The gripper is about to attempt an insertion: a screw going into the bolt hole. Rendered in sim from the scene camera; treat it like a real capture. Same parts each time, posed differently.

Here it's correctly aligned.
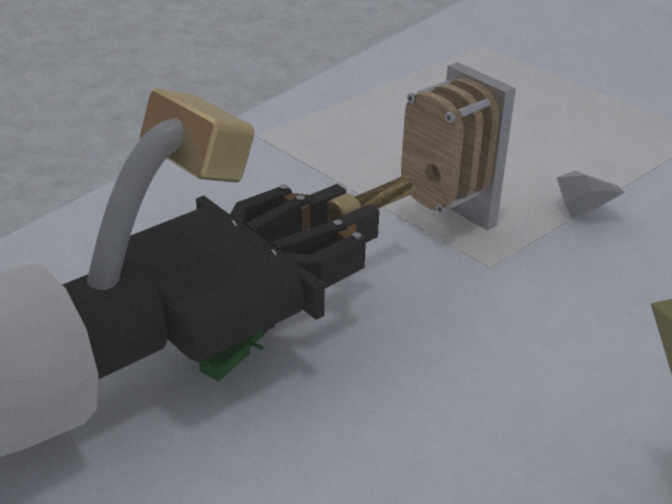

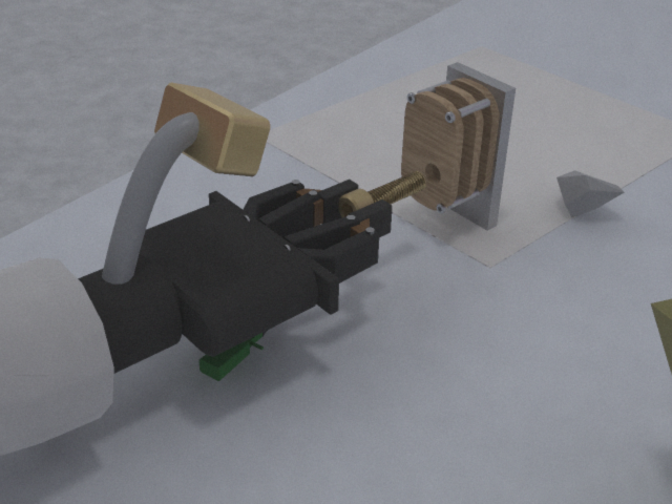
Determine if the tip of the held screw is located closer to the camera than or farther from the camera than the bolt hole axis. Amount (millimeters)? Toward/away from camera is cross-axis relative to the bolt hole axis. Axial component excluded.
Closer, 4 mm

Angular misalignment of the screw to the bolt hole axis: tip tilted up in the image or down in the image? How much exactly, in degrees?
0°

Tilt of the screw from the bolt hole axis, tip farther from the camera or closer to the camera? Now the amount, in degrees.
0°

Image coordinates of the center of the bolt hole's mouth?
(432, 173)

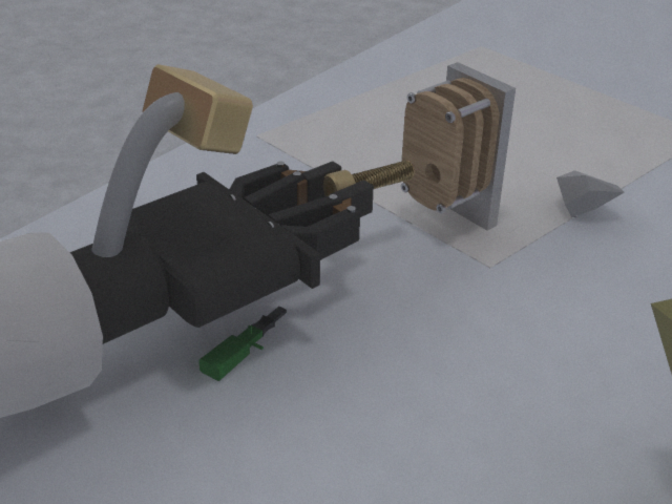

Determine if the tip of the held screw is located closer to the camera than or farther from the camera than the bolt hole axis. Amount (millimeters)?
Farther, 9 mm

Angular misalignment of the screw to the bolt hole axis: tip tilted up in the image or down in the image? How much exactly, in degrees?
Down, 7°

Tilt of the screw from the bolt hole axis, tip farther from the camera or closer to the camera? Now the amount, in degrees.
Closer, 6°

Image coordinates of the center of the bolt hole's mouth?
(432, 173)

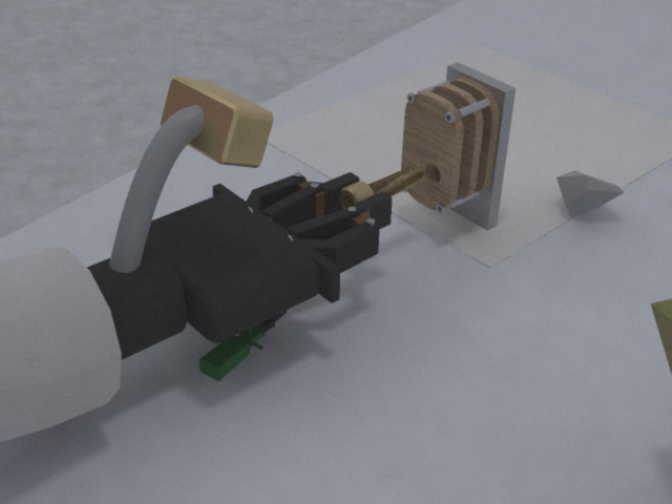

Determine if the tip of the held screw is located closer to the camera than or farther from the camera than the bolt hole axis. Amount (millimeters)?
Farther, 4 mm

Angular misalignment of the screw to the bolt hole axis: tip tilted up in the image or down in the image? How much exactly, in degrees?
0°

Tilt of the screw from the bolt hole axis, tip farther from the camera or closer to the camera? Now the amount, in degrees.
0°

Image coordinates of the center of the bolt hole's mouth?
(432, 173)

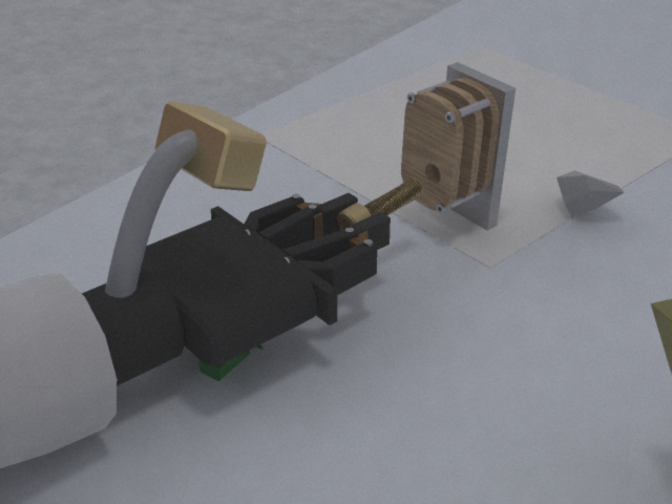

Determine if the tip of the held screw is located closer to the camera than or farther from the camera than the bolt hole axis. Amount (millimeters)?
Farther, 3 mm

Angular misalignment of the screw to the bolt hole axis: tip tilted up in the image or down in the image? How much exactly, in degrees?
Up, 5°

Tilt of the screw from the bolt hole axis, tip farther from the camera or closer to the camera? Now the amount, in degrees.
Closer, 4°

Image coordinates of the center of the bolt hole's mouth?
(432, 173)

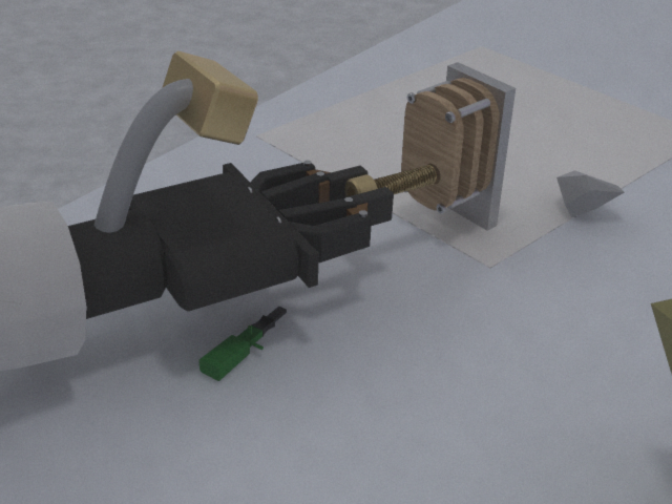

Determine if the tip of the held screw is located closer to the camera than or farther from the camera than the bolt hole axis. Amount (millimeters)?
0 mm

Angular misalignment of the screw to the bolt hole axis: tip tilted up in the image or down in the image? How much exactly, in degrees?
Down, 7°

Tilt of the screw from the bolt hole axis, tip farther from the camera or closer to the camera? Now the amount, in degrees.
Closer, 7°

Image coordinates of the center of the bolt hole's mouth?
(432, 173)

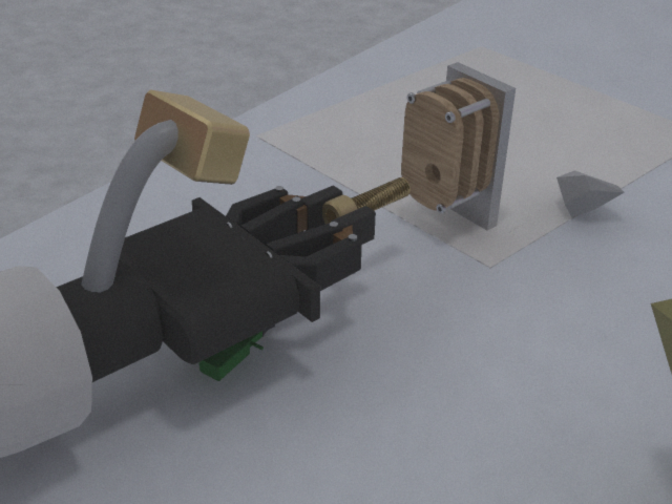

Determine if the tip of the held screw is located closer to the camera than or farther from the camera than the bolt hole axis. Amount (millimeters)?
0 mm

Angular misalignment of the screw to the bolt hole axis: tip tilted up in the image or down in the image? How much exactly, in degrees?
0°

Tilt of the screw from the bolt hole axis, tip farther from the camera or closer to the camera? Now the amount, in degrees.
0°

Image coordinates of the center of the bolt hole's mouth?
(432, 173)

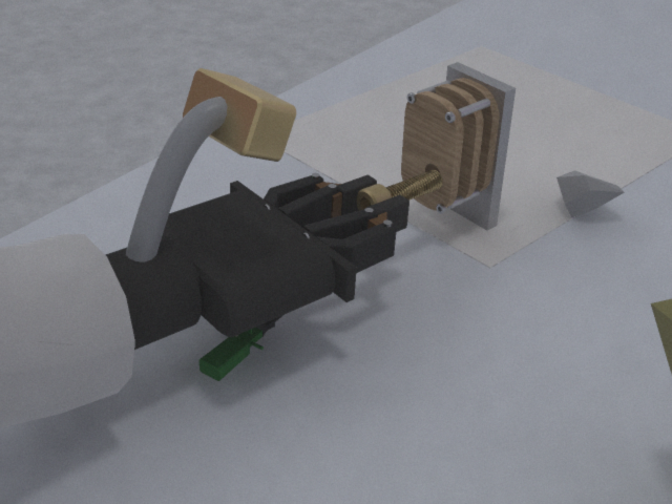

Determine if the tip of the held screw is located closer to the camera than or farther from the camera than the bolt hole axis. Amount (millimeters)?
Closer, 1 mm

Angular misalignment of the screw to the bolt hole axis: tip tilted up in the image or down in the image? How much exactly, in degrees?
Down, 3°

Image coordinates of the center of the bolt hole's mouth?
(432, 173)
